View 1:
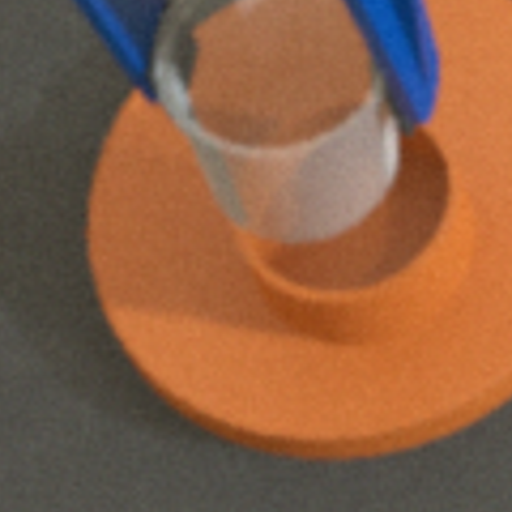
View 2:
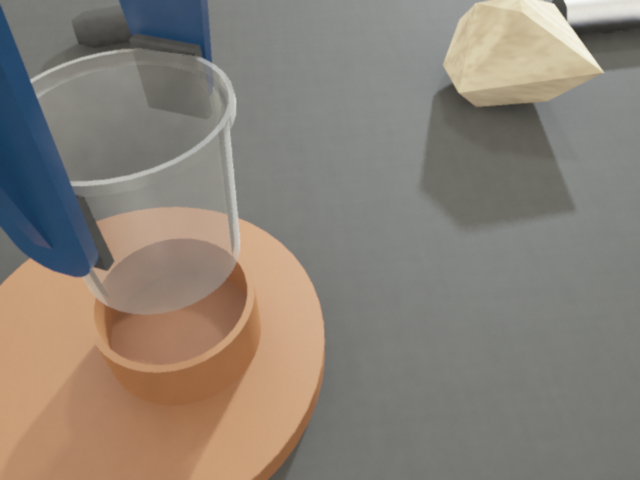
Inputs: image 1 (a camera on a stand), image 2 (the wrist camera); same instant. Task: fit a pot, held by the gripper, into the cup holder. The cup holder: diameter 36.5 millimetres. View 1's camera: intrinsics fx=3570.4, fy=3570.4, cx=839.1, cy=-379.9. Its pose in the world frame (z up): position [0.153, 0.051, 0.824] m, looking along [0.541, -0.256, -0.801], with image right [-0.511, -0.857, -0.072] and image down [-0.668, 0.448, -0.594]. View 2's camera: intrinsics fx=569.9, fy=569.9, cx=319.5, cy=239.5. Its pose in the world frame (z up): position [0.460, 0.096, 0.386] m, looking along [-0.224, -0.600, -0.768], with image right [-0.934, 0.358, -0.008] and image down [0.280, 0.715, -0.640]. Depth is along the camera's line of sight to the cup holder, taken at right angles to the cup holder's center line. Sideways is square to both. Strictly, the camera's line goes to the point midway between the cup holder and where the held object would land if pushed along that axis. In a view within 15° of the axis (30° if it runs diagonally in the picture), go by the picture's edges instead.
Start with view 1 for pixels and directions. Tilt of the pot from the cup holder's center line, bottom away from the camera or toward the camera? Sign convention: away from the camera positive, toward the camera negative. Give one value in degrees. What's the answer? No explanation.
0
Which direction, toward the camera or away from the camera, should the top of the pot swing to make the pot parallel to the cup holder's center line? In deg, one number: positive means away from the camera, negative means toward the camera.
0
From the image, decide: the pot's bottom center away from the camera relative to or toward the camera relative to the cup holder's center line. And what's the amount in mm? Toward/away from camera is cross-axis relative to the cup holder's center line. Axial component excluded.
2.4 mm toward
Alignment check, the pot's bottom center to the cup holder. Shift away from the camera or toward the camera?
away
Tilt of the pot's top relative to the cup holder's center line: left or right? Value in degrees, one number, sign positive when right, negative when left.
4
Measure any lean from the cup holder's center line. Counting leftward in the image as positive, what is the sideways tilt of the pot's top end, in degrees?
-4°
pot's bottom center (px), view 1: (302, 158)
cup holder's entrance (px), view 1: (346, 196)
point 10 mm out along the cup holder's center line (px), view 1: (335, 169)
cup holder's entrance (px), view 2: (171, 296)
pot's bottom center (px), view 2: (163, 252)
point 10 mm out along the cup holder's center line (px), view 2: (162, 271)
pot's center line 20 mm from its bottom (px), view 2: (138, 177)
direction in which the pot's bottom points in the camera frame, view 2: [0.03, 0.69, 0.72]
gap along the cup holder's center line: 21.8 mm
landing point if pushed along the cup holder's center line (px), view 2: (183, 309)
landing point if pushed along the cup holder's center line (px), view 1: (326, 217)
